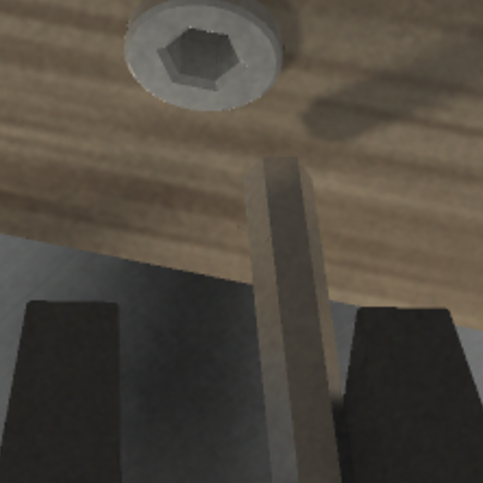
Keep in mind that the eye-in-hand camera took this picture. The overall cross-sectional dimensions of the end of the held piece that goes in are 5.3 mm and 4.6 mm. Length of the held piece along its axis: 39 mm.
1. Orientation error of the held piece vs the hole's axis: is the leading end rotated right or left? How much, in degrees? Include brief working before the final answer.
Leading end at (277, 176)
20 mm back along its center line: (301, 376)
If it were straight, that would be at (259, 393)
The difference has a component of 38.8 px right
At about 14.79 px/mm, that's 38.8 / 14.79 = 2.6 mm
Its back end leans asin(2.6 / 20) = 7° that way, so its leading end points left
=> Left, 7 deg
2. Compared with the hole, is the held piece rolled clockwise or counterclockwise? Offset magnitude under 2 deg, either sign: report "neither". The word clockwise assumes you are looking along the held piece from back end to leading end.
Counterclockwise
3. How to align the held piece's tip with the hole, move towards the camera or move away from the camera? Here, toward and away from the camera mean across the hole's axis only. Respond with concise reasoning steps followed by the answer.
Leading end at (277, 176), hole at (202, 59)
Gap along the axis ≈ 1.7 mm
Pushed straight in, it lands at (278, 160)
Its miss has a component of 91.5 px away from the camera
Scale that way ≈ 9.15 px/mm
Offset = 91.5 / 9.15 = 10.0 mm
=> Towards
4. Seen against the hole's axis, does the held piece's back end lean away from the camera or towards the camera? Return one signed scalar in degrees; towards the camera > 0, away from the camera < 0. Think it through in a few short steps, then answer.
If it were straight, the held piece would be seen about 48° from end-on
It's seen about 43° from end-on
Its back end leans 48 - 43 = 5° towards the camera, so its leading end points away from the camera
=> +5
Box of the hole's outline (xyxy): [166, 33, 237, 84]
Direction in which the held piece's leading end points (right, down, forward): [0.02, -0.58, 0.81]
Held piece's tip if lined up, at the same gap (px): (199, 75)
